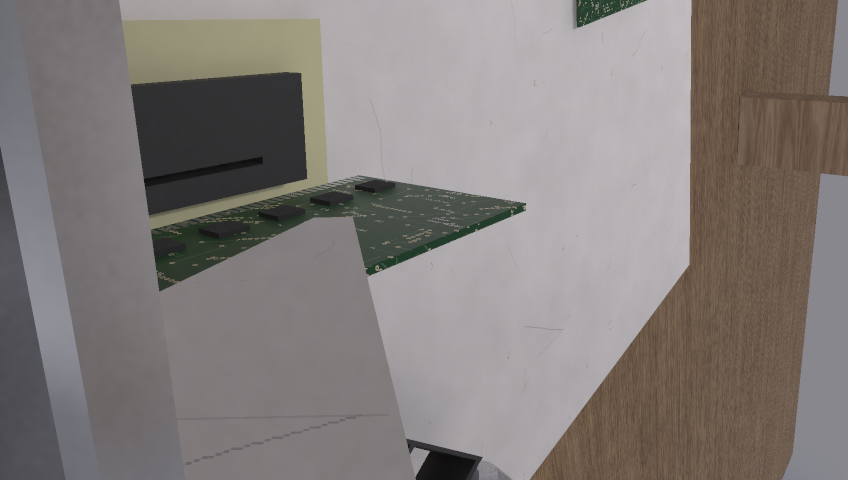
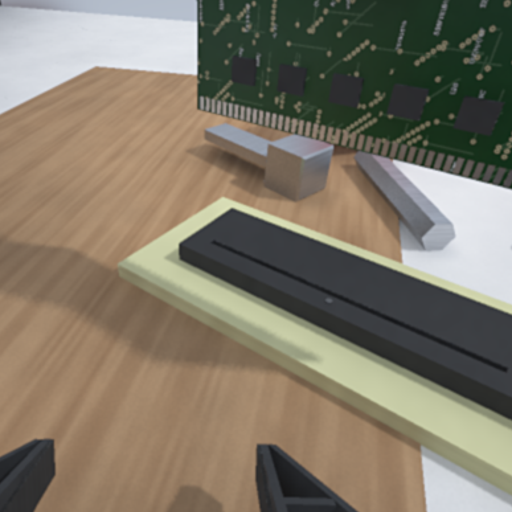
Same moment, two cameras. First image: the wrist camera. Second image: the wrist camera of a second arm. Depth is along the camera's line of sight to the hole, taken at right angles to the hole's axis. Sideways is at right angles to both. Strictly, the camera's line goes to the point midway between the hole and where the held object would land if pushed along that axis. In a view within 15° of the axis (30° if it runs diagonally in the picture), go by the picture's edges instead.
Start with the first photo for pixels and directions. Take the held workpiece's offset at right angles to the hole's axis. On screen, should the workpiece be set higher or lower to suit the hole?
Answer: higher

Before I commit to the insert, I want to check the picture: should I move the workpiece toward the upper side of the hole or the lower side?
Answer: Move it toward the upper side in the picture.

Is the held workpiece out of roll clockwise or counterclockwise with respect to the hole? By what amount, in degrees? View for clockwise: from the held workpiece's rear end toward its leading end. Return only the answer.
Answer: 1° counterclockwise

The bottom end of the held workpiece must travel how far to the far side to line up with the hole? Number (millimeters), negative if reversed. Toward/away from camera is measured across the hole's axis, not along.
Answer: 6

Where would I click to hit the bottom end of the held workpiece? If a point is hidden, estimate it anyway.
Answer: [197, 220]

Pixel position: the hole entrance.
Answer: [110, 189]

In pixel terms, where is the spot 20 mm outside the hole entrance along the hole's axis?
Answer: [156, 201]

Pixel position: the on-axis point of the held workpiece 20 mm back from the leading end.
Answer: [261, 238]

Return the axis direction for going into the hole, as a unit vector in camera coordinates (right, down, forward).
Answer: [-0.78, -0.18, 0.60]

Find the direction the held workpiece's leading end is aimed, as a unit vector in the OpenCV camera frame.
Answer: [-0.78, -0.18, 0.60]

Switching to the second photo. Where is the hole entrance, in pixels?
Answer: [334, 294]

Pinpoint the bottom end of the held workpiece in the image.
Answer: [348, 147]

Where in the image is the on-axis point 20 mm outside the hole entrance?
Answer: [348, 239]

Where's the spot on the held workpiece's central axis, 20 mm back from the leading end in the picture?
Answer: [368, 58]

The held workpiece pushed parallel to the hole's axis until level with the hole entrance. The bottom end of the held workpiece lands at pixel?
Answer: [318, 285]

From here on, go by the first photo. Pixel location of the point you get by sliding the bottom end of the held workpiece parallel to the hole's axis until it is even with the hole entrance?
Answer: [86, 191]

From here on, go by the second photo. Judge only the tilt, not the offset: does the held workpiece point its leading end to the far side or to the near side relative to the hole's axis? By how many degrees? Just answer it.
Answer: 0°
